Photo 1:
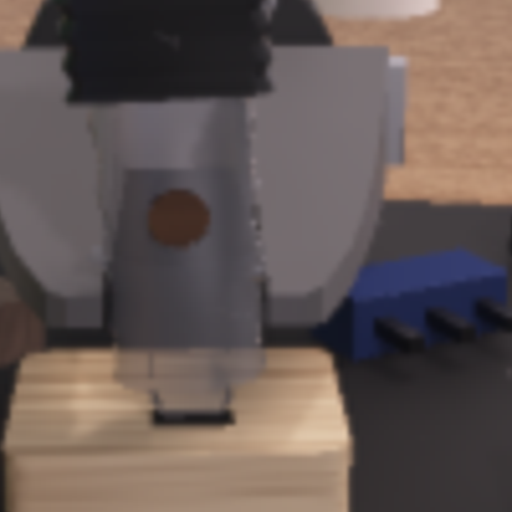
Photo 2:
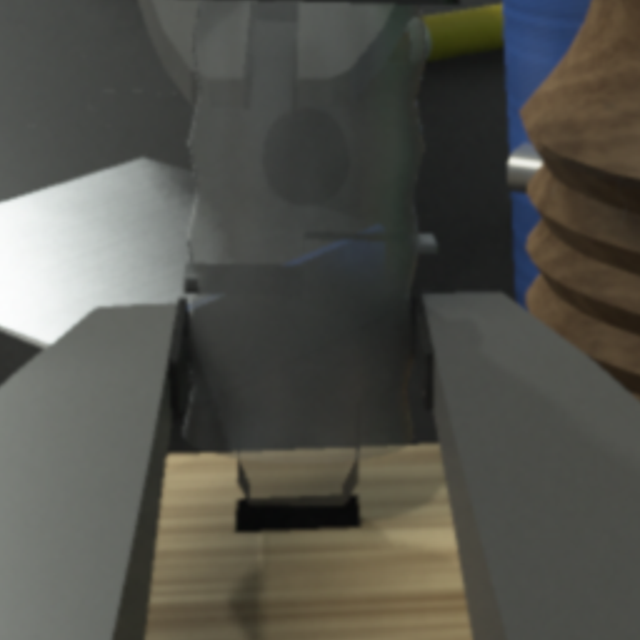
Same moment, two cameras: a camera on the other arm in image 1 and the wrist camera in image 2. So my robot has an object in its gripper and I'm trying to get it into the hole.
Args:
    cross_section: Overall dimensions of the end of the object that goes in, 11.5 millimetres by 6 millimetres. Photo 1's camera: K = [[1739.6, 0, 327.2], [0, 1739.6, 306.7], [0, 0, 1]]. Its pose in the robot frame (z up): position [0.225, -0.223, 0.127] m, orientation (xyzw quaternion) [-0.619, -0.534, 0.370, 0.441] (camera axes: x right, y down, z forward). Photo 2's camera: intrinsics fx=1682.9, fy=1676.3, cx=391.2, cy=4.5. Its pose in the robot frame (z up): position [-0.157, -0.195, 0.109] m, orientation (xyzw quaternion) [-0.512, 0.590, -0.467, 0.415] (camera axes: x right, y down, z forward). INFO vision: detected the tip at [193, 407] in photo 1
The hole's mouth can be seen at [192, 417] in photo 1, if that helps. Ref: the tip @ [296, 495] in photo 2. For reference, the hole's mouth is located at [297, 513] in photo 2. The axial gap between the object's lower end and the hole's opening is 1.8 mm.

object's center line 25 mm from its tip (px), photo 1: [181, 250]
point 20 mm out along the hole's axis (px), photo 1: [191, 288]
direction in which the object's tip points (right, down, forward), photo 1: [0.03, 0.90, 0.44]
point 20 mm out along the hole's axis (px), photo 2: [292, 321]
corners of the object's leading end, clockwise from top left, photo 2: [250, 485], [342, 485], [344, 505], [249, 504]
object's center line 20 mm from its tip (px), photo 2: [302, 294]
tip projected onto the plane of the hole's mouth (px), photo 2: [297, 511]
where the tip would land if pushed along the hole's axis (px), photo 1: [193, 418]

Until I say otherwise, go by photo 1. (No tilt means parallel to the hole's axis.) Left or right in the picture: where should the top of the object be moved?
Right

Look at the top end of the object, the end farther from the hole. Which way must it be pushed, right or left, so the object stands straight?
Right

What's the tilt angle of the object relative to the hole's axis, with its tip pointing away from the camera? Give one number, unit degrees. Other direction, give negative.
+6.1

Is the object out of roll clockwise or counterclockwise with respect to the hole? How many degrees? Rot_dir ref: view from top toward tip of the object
0.0°

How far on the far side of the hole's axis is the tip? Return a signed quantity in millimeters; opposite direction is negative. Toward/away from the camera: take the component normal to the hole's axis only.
0

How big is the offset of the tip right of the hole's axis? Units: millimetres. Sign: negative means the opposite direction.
0
